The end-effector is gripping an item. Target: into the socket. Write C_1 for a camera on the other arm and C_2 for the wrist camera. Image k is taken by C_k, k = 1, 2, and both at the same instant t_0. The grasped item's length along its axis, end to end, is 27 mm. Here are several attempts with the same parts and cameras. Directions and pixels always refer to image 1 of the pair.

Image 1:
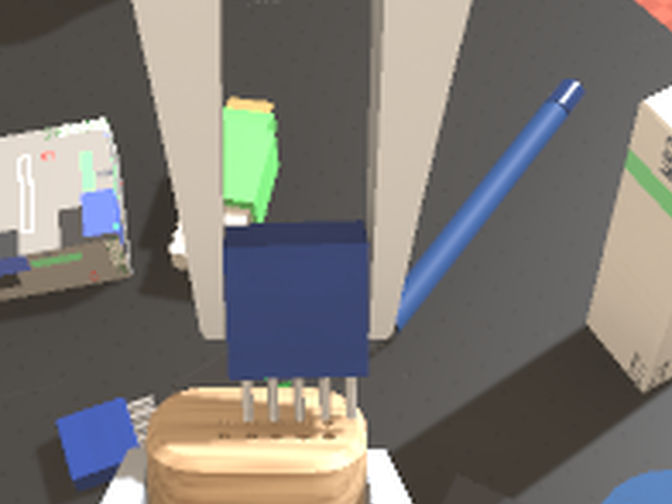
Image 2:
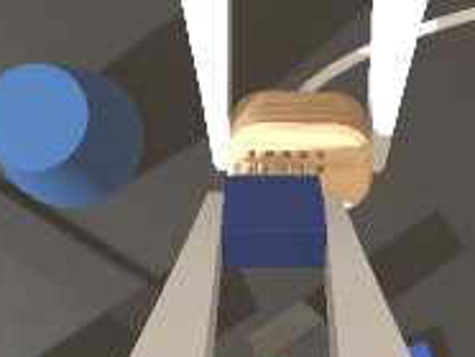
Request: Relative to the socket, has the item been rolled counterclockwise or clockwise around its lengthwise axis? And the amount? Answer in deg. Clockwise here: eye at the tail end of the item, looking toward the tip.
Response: 0°
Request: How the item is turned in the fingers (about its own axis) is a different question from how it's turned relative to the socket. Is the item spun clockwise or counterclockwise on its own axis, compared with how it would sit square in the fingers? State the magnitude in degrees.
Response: 0°
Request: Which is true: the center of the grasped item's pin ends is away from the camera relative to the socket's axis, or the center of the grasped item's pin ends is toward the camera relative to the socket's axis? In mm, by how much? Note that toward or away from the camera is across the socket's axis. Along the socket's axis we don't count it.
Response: Away, 1.4 mm
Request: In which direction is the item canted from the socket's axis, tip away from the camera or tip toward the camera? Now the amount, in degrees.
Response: Away, 1°
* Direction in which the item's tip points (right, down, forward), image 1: [0.04, 0.92, 0.39]

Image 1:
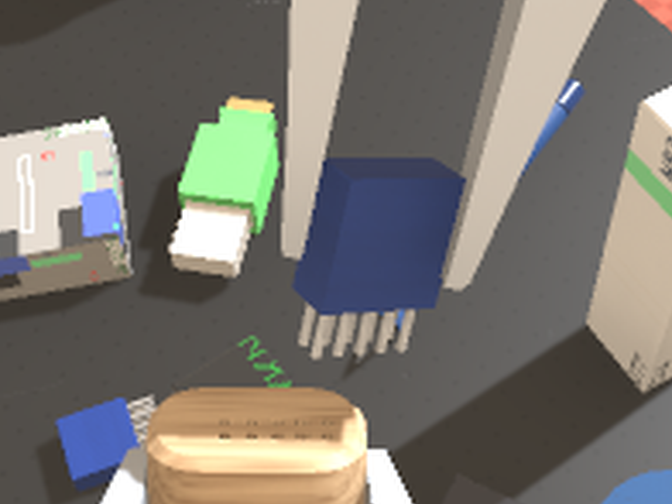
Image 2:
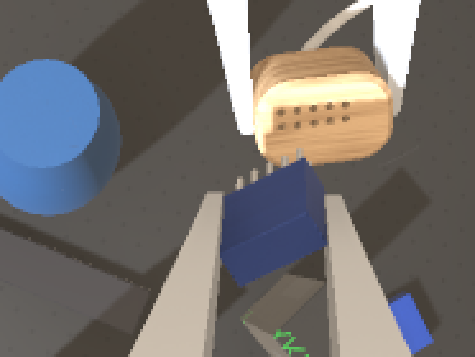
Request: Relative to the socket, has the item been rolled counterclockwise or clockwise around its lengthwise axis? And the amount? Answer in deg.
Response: Counterclockwise, 27°
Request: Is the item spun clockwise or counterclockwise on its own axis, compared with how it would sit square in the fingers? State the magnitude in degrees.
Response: Counterclockwise, 31°
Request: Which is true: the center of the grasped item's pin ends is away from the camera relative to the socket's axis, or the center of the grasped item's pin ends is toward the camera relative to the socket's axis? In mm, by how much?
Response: Away, 7.3 mm
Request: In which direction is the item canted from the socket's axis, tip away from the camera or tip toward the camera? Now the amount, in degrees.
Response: Toward, 1°
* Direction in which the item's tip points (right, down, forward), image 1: [-0.17, 0.91, 0.37]

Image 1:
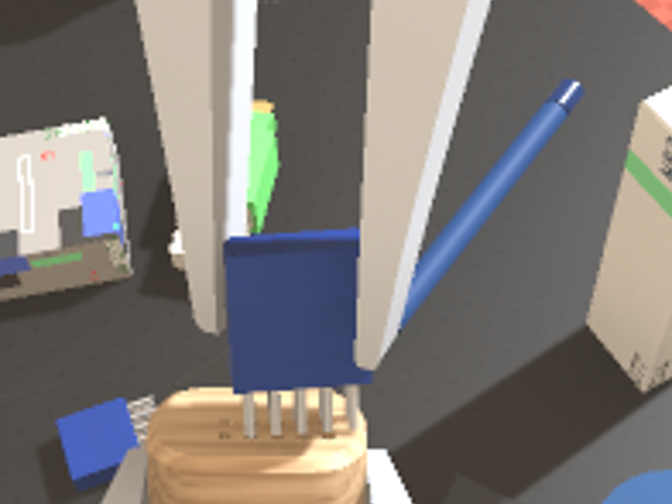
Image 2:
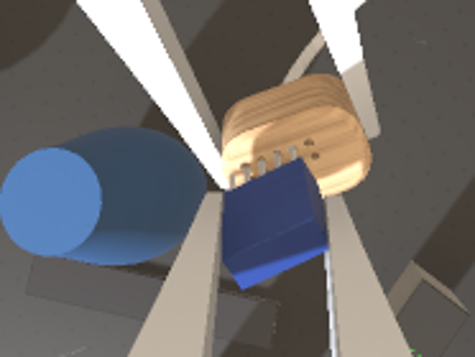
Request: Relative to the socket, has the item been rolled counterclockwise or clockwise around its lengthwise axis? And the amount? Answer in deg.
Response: Counterclockwise, 6°
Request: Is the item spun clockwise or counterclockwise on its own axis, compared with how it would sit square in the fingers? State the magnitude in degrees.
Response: Counterclockwise, 28°
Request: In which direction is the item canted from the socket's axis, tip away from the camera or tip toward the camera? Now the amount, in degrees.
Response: Toward, 3°
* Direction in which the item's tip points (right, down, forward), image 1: [0.05, 0.94, 0.32]

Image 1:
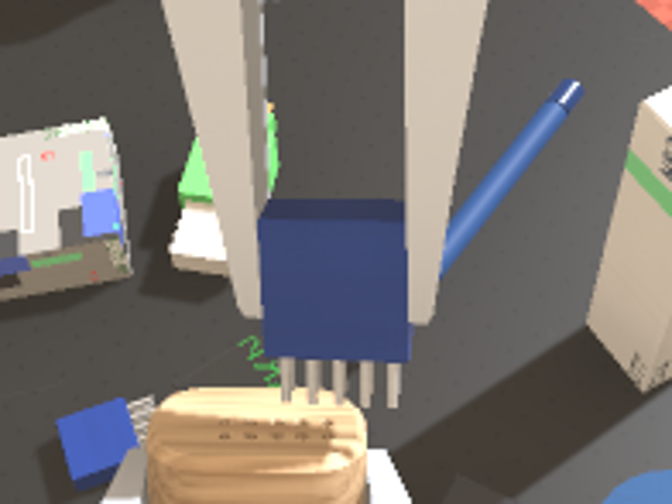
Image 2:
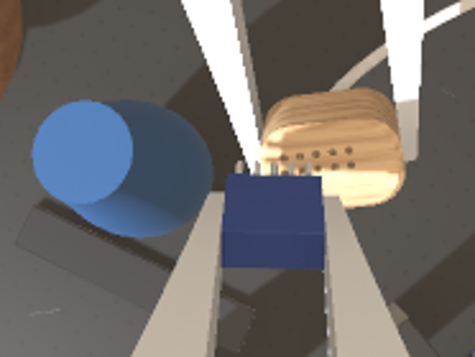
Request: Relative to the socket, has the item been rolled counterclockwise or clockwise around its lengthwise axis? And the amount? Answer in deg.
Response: Clockwise, 10°
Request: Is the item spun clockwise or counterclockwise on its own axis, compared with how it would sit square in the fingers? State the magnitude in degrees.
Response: 0°
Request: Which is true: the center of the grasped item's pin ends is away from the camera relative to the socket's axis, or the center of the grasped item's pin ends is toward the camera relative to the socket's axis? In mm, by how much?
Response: Toward, 2.1 mm
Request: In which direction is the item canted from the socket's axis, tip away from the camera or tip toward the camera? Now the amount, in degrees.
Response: Toward, 1°
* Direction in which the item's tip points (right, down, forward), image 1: [0.06, 0.93, 0.36]

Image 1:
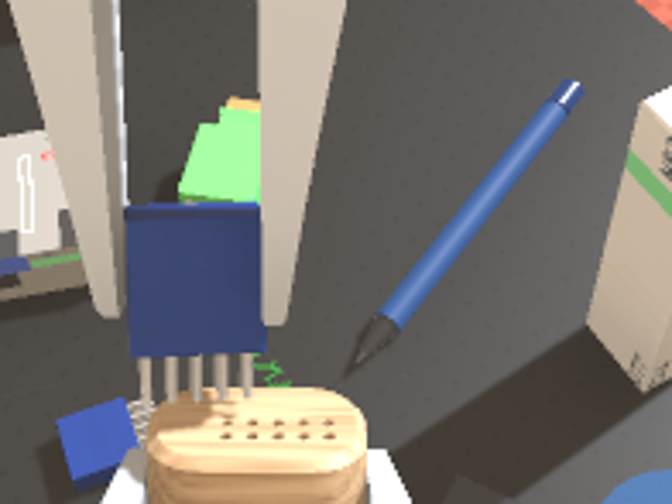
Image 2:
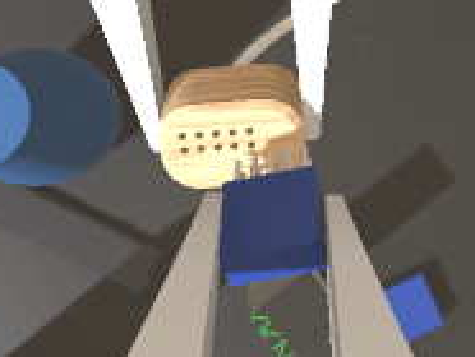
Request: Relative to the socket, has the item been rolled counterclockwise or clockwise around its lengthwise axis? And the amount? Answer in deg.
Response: Counterclockwise, 9°
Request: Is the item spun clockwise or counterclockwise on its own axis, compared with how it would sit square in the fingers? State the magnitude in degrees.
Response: Counterclockwise, 15°
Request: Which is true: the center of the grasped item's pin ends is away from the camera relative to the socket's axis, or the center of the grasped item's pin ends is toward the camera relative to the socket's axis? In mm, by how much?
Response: Away, 4.2 mm
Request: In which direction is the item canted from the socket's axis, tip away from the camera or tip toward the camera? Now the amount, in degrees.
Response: Toward, 7°
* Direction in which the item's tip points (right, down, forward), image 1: [0.00, 0.96, 0.27]

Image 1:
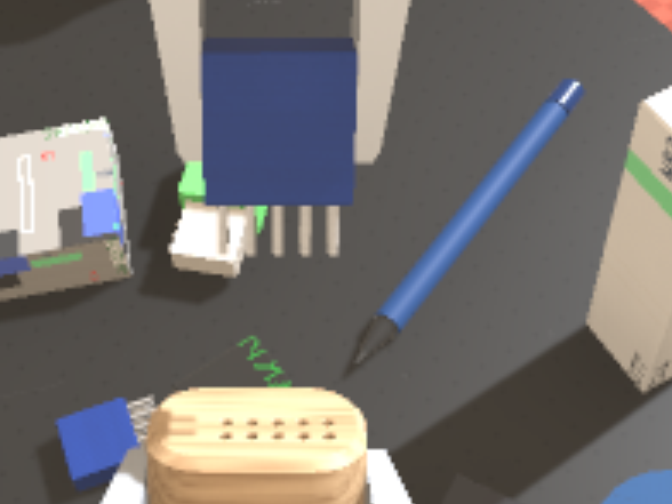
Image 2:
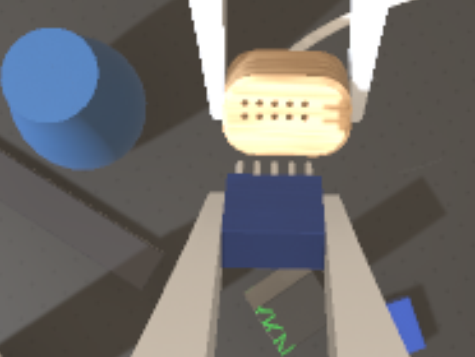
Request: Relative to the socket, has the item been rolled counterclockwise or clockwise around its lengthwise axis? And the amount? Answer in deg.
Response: 0°
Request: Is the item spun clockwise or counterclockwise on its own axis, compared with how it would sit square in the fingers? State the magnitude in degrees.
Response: 0°
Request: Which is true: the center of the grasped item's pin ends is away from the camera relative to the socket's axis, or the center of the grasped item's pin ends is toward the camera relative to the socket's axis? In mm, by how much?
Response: 0.0 mm
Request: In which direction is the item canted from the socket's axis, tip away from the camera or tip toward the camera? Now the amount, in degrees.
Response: 0°
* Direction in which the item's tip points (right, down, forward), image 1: [0.01, 0.93, 0.38]
